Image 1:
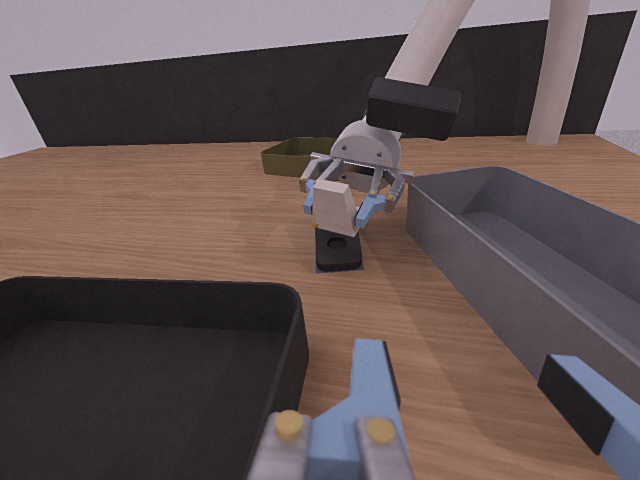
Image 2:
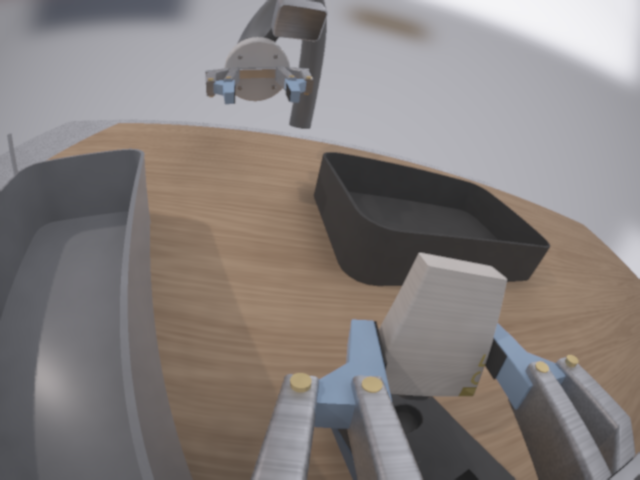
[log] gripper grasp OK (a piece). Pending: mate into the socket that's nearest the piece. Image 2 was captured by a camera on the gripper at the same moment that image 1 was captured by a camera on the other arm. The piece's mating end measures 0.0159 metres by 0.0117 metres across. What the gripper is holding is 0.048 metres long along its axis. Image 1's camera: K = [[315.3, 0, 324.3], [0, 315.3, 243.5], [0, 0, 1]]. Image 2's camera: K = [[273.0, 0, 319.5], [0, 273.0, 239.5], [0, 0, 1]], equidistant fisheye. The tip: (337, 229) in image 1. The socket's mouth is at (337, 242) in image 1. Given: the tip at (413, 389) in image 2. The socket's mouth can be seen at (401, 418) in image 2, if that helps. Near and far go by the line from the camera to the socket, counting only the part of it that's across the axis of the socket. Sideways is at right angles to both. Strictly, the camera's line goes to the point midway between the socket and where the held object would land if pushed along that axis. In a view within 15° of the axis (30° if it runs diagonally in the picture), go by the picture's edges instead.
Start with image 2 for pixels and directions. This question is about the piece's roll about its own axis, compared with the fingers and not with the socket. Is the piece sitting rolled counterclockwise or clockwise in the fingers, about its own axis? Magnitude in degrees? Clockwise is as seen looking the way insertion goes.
4 deg clockwise

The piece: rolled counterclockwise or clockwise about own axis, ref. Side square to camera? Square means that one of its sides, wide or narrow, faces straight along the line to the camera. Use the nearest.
counterclockwise

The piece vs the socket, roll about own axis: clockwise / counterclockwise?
clockwise

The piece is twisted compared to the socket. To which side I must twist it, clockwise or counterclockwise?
Counterclockwise

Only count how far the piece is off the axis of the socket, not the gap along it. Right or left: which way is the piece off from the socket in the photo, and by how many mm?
Left, 0.9 mm

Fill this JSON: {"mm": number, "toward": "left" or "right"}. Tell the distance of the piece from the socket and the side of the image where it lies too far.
{"mm": 0.9, "toward": "left"}

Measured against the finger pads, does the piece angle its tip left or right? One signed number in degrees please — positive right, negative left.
-5

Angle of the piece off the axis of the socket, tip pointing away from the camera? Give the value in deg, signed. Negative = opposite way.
-2

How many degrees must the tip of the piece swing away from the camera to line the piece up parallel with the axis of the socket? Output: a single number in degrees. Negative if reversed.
2

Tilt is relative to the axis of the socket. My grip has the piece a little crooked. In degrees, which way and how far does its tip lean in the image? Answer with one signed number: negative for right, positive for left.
3°

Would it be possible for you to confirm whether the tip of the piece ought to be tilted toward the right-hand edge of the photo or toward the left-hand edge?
It ought to be tilted toward the right-hand edge.
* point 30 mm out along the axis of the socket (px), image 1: (335, 219)
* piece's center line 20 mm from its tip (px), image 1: (334, 212)
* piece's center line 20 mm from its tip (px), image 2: (433, 346)
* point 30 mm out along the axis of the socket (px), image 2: (425, 365)
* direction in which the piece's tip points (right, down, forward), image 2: [-0.16, 0.95, 0.28]
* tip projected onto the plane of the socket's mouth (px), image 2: (399, 418)
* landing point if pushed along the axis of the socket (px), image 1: (338, 242)

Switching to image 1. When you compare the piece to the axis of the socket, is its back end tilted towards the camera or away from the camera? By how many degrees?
1 deg away
